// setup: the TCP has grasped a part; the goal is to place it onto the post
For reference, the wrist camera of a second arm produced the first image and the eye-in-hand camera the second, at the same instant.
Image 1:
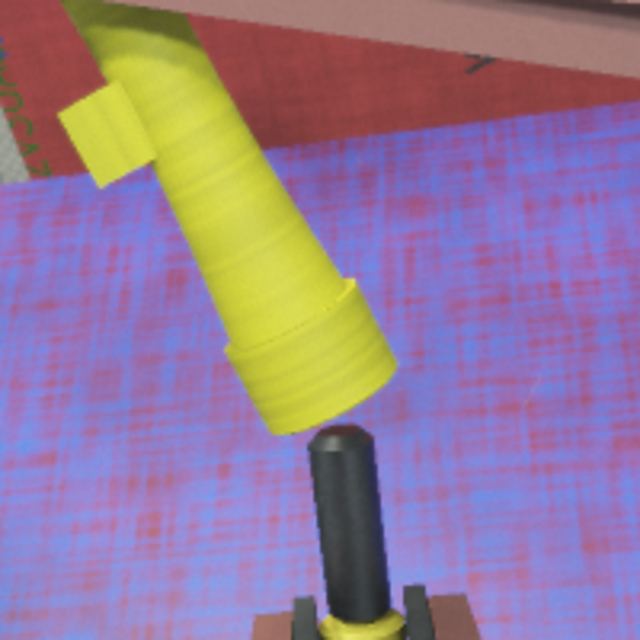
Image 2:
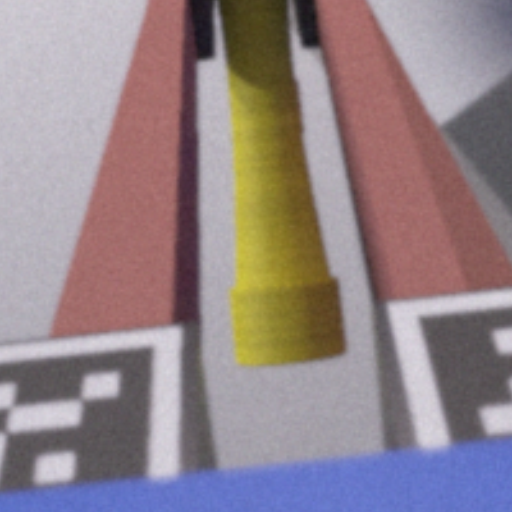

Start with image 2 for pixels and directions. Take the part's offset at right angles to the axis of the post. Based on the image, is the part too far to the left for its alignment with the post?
Yes
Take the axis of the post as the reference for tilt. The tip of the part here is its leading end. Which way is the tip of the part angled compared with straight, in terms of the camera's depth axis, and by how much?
Toward the camera, 21°
